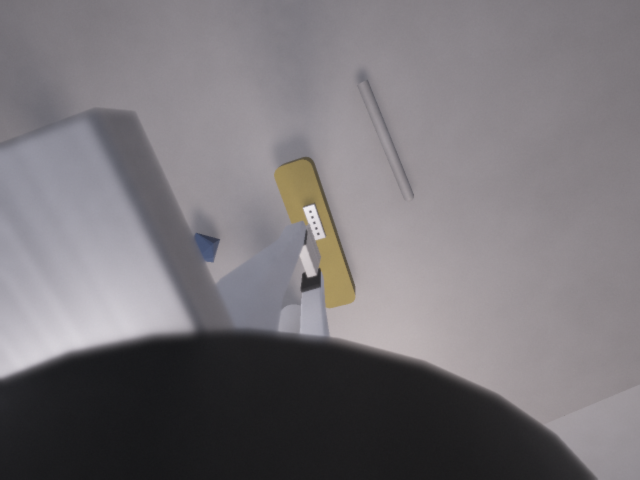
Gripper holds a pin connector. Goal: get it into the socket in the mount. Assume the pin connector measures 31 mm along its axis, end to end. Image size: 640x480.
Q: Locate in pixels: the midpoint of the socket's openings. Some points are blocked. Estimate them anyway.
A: (314, 222)
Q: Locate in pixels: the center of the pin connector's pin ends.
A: (313, 236)
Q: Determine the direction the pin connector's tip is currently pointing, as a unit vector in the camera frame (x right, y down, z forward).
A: [0.09, -0.34, 0.94]
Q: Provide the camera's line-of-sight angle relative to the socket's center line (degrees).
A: 19
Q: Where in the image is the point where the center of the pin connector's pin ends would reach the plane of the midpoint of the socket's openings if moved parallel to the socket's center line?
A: (315, 228)
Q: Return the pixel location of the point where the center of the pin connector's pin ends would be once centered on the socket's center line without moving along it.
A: (311, 230)
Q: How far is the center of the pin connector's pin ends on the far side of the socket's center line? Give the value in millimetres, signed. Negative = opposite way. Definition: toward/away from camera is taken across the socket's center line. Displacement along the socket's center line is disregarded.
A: +2.7
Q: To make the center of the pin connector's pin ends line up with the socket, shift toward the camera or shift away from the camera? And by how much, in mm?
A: 2.7 mm toward
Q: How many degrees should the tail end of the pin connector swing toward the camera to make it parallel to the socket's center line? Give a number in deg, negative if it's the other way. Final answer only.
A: -1
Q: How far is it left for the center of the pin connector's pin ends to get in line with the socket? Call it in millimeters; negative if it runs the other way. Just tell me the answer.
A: +1.8
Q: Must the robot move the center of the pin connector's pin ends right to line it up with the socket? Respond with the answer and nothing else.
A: No
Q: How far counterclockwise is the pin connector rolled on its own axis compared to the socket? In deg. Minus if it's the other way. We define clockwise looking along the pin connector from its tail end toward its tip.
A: 0
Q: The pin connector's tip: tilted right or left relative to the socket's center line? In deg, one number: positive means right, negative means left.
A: 0
